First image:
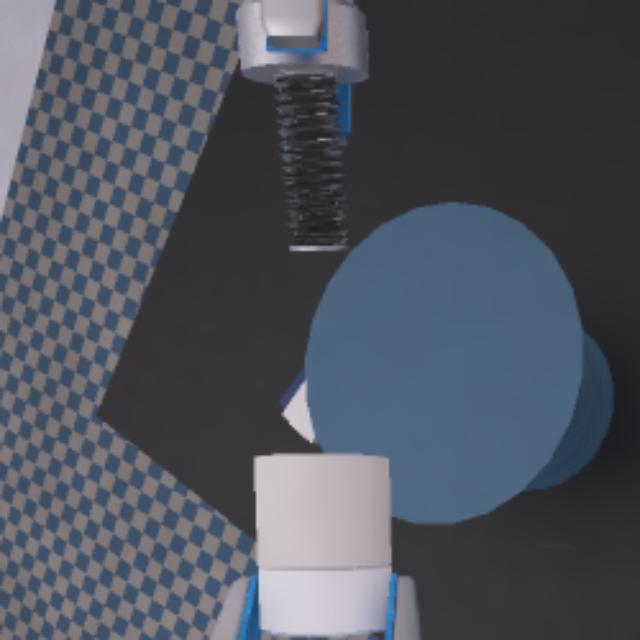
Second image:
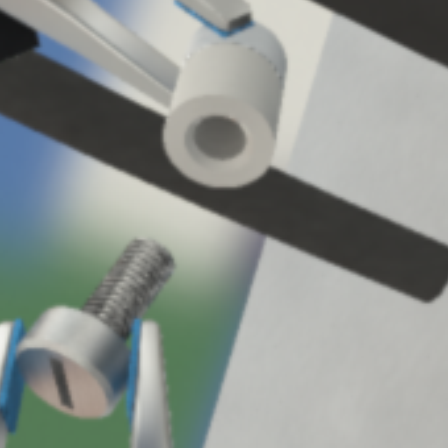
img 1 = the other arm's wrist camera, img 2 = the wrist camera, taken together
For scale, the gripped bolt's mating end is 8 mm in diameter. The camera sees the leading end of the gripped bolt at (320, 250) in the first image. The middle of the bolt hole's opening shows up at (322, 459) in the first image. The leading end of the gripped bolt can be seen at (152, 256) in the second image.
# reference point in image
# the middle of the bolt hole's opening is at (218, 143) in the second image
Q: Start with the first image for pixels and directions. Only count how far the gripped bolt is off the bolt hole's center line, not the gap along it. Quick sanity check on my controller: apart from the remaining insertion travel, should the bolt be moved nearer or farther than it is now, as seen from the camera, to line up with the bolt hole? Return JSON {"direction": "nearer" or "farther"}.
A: {"direction": "farther"}
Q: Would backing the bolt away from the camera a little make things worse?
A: No
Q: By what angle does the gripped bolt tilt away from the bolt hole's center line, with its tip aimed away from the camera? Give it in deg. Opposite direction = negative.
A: 16.3
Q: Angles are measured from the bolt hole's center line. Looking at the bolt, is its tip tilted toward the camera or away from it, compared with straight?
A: away
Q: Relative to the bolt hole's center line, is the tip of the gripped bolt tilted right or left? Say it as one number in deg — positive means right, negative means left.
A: 3.3
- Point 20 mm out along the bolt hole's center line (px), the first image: (318, 312)
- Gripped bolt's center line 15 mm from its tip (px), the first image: (309, 119)
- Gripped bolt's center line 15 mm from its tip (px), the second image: (103, 325)
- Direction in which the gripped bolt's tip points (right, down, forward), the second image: [0.40, -0.71, 0.58]
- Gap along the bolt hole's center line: 26.2 mm
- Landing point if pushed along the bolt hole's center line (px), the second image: (180, 148)
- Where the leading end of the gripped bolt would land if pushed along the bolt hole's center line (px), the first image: (325, 455)
